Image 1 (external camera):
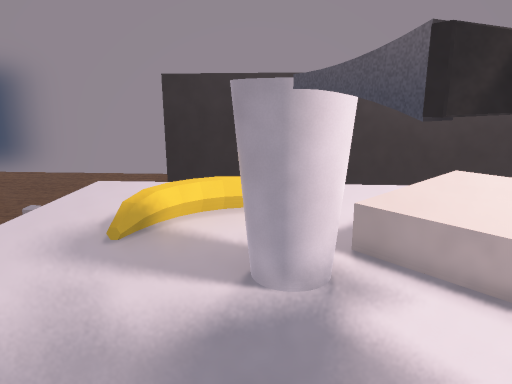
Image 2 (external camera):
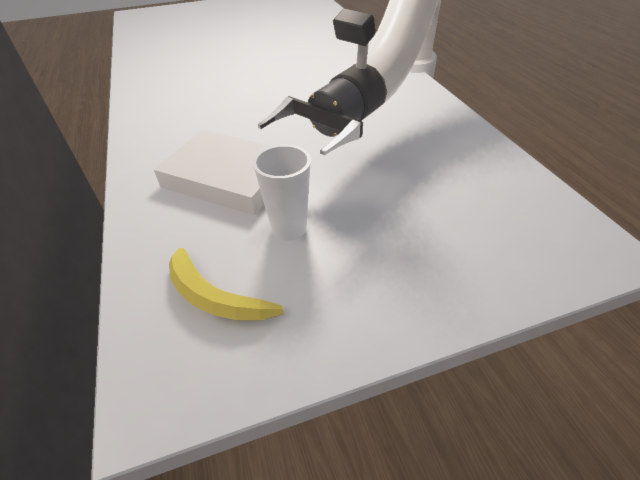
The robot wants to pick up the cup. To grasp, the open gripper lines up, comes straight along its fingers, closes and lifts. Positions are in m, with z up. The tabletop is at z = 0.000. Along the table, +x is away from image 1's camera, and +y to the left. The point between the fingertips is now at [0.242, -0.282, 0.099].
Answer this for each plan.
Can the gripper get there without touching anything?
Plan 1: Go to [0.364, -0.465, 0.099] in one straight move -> Yes.
